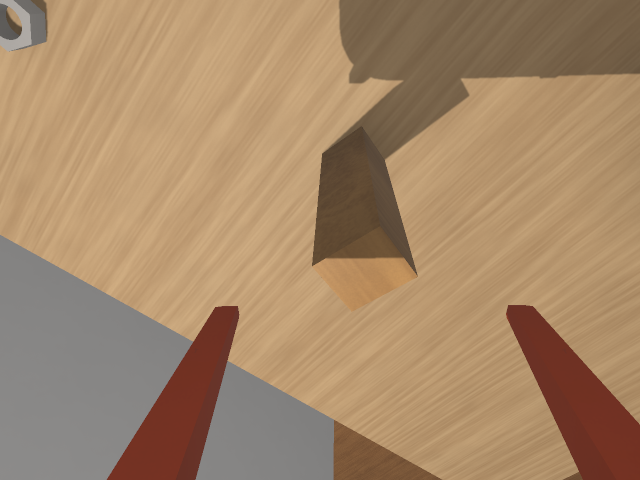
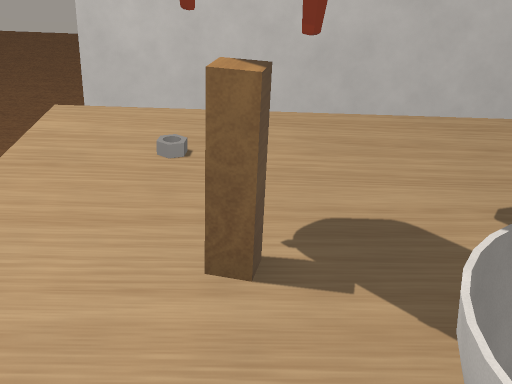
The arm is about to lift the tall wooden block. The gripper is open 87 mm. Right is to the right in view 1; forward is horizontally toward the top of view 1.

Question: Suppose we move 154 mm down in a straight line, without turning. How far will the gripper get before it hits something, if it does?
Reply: About 102 mm
